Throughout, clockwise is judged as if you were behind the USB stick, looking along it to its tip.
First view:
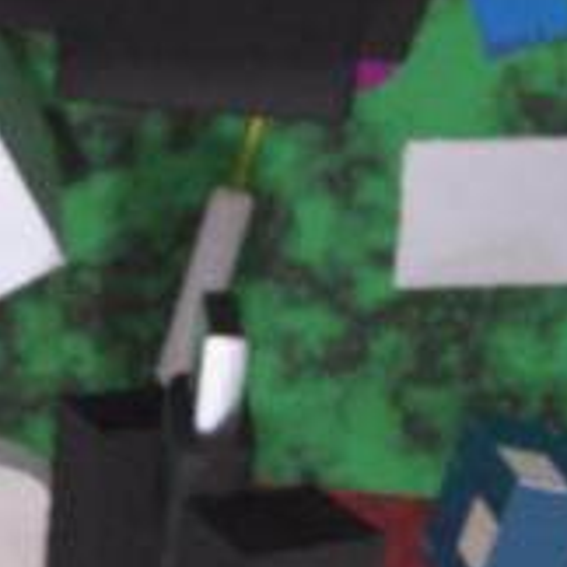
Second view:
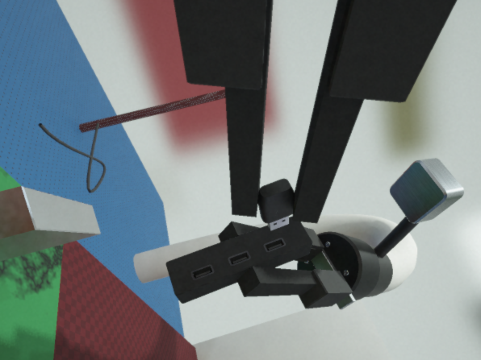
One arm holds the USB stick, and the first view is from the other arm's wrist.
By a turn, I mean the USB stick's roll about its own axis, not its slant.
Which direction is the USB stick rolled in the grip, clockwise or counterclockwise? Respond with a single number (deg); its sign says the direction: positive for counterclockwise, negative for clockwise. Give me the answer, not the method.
26

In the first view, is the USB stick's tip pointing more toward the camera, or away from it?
Toward
